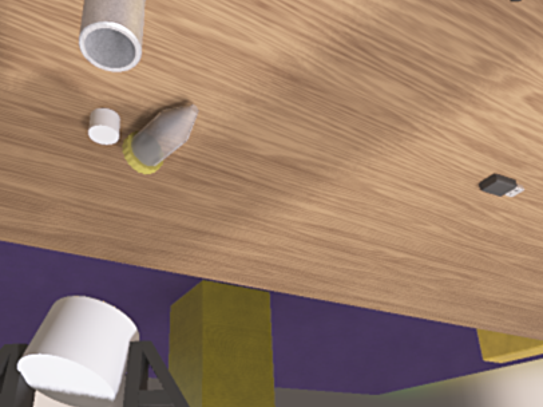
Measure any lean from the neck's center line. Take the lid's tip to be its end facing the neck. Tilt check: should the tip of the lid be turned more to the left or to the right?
left
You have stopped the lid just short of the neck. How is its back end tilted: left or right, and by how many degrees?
Left, 18°
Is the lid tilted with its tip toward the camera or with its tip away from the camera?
It's tilted 16° with its tip away from the camera.
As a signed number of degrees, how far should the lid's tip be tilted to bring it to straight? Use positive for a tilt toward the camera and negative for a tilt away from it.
+16°
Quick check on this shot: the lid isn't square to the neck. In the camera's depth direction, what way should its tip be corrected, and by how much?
Toward the camera, 16°
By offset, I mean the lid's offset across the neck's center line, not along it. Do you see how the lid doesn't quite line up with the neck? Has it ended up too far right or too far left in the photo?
It's ended up too far right.
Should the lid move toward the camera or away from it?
toward
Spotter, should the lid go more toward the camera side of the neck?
Yes
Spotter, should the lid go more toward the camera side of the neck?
Yes
